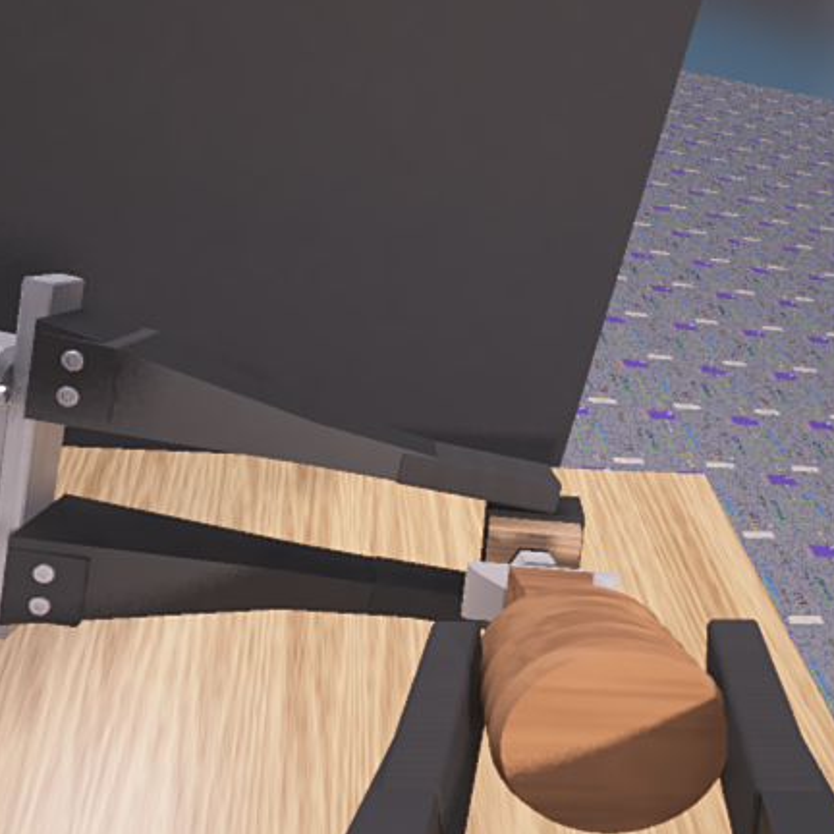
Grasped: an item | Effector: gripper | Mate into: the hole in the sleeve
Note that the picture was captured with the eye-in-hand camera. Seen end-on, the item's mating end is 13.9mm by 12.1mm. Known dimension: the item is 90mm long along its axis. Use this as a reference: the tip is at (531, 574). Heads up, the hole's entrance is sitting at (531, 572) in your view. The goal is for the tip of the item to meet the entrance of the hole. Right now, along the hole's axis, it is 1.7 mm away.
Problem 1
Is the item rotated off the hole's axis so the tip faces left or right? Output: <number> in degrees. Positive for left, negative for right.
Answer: 6.9
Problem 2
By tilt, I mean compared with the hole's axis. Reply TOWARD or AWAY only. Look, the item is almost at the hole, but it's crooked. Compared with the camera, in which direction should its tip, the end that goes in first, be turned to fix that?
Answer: TOWARD
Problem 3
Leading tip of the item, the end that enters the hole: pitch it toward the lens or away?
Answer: Toward the lens
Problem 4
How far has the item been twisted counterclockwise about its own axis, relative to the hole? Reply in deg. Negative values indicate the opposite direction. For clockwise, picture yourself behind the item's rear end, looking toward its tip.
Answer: -1.4
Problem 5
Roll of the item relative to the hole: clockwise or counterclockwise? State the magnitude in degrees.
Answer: 1.4° clockwise
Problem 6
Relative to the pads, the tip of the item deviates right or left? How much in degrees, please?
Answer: 11.6° left
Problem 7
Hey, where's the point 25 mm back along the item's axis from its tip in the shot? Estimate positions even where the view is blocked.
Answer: (547, 605)
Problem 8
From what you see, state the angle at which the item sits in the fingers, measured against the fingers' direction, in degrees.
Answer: 15.5
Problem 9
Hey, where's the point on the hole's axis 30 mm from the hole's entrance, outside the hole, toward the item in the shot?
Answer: (534, 624)
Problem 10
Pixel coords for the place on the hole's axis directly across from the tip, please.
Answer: (531, 574)
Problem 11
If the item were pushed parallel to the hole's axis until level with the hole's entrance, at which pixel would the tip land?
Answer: (531, 572)
